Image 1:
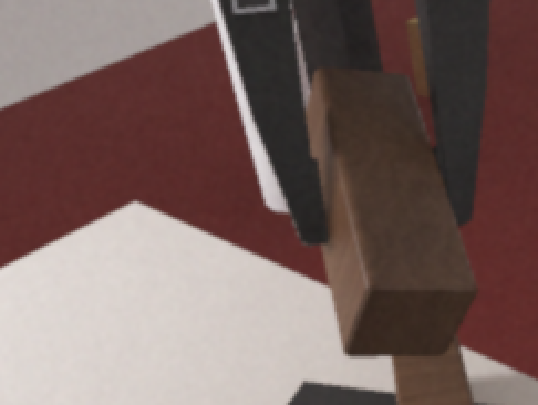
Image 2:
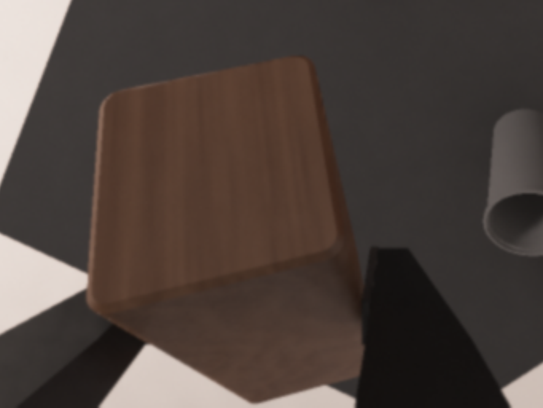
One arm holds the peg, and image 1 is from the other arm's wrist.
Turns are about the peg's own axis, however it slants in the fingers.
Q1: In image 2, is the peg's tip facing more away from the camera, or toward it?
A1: away

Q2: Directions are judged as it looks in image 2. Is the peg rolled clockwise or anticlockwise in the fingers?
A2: anticlockwise

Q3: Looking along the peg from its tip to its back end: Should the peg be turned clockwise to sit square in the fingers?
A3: no

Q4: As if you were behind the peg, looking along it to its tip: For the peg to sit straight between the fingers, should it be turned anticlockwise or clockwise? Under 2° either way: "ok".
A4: clockwise
